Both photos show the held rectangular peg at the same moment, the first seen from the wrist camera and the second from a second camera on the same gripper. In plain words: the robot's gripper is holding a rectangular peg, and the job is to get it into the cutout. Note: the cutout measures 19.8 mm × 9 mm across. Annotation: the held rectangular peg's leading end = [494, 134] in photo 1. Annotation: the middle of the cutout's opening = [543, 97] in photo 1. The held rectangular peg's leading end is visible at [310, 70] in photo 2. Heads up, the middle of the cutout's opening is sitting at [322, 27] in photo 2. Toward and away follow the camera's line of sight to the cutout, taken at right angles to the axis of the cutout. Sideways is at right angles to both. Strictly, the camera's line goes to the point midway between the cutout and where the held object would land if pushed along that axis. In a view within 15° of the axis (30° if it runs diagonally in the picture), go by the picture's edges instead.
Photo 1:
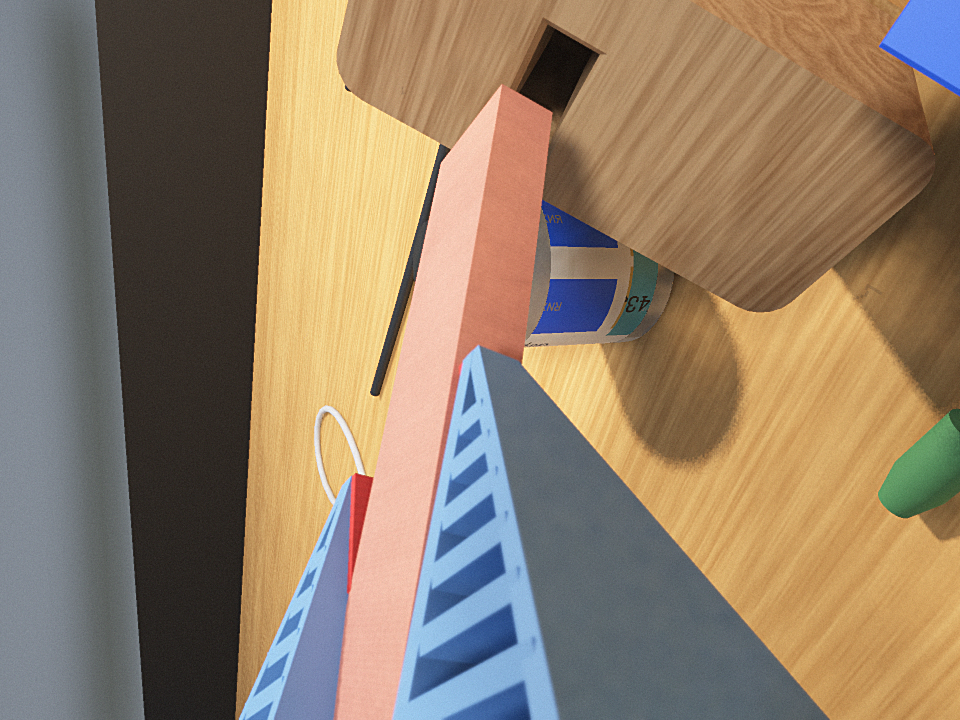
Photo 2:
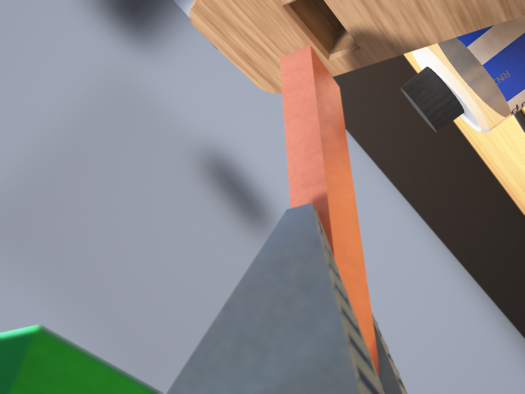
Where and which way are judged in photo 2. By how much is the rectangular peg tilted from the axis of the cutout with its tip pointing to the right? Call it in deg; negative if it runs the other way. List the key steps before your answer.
Tip at [310, 70]
30 mm back along its center line: [321, 169]
If it were straight, that would be at [283, 167]
The difference has a component of 37.4 px to the right
At about 4.17 px/mm, that's 37.4 / 4.17 = 9.0 mm
Its tail end leans asin(9.0 / 30) = 17° that way, so its tip points to the left
Answer: -17

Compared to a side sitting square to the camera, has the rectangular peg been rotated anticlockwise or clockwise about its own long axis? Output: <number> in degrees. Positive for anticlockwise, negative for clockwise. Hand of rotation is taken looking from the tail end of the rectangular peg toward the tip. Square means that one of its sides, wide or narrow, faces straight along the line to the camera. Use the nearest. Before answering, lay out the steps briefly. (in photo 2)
Across its tip, its midline runs from [300, 74] to [321, 65]
Square to the camera, that would run from [298, 72] to [322, 68]
So it's rolled about 21° anticlockwise
Answer: 21

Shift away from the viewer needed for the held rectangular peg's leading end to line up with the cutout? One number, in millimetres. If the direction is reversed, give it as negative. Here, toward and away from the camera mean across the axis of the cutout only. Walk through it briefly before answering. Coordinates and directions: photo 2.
Photo 2: tip at [310, 70], cutout at [322, 27]
Photo 1: tip at [494, 134], cutout at [543, 97]
Let g be the gap along the axis, d the offset away from photo 2's camera, and s the offset to the right in photo 2
s ≈ -0.1 mm
In photo 2 it looks 10.9 mm out along the axis: 0.71 g + 0.7 d = 10.9
In photo 1 it looks -4.1 mm across the axis (right is positive): -0.72 d + 0.7 s = -4.1
Solving: g = 9.8 mm, d = 5.6 mm
Answer: -5.6

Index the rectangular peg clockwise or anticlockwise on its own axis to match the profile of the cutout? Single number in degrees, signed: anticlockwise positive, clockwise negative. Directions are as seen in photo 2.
11

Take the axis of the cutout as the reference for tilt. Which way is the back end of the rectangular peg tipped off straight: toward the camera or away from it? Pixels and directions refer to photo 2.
The back end is tipped toward the camera.

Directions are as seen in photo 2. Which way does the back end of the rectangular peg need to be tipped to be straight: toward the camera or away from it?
The back end needs to be tipped away from the camera.
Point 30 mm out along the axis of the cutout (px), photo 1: [488, 202]
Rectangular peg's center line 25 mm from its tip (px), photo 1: [471, 266]
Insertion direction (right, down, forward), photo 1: [0.30, -0.71, 0.64]
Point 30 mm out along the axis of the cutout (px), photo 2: [296, 121]
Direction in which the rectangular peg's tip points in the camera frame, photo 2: [-0.05, -0.91, 0.41]
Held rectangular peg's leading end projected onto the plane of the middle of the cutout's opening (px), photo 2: [318, 42]
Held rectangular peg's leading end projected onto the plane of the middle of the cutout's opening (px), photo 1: [511, 104]
